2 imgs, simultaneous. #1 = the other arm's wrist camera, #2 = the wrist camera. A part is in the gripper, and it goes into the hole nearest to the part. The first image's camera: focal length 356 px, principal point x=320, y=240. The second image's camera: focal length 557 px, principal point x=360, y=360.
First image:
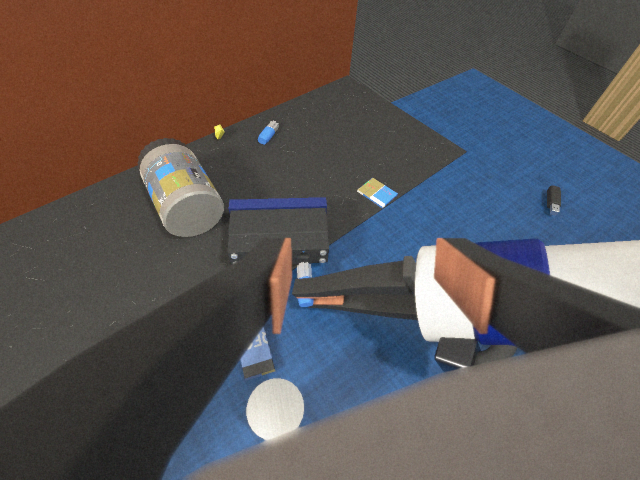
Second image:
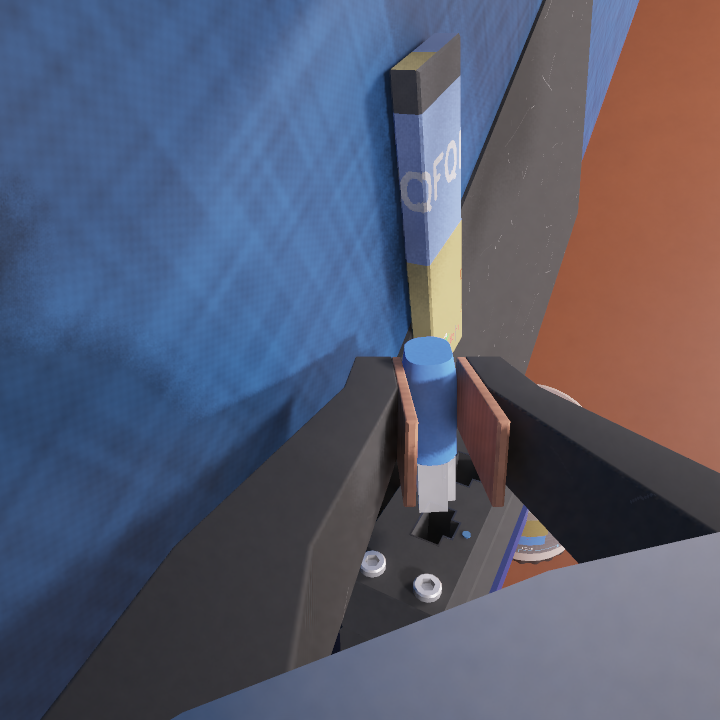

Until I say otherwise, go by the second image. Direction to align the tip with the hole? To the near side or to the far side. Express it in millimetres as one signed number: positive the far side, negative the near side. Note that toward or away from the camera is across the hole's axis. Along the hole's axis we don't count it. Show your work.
The second image: tip at x=430, y=495, hole at x=433, y=522
The first image: tip at x=303, y=264, hole at x=303, y=256
Let g be the gap along the axis, d the offset away from the second image's camera, and s the offset to the right in the second image
s ≈ -1.2 mm
In the second image it looks 6.2 mm out along the axis: 0.68 g + 0.74 d = 6.2
In the first image it looks 0.0 mm across the axis (right is positive): -0.96 d - 0.28 s = 0.0
Solving: g = 8.7 mm, d = 0.4 mm
Answer: -0.4

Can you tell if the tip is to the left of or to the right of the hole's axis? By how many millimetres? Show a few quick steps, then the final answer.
Tip at x=430, y=495, hole at x=433, y=522
Gap along the axis ≈ 8.8 mm
Pushed straight in, it lands at x=429, y=520
Its miss has a component of 4.9 px left
Scale that way ≈ 4.06 px/mm
Offset = 4.9 / 4.06 = 1.2 mm
Answer: 1.2 mm left

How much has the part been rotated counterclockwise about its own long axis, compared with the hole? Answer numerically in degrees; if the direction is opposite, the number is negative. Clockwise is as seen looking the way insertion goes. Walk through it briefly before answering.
Across its tip, its midline runs from x=412, y=496 to x=449, y=494
Matched to the hole, that would run from x=414, y=490 to x=448, y=500
So it's rolled about 28° counterclockwise
Answer: 28

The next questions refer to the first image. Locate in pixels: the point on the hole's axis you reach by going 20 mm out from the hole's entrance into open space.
x=304, y=274

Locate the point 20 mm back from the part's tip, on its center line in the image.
x=305, y=284

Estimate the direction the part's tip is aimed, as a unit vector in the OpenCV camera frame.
[-0.07, -0.85, 0.53]

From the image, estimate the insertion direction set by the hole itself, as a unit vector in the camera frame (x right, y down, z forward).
[-0.08, -0.81, 0.59]

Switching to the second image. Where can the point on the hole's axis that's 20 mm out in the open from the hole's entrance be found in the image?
x=438, y=461

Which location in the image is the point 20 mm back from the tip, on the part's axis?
x=429, y=428

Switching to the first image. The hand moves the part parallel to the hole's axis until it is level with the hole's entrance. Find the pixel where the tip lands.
x=303, y=257
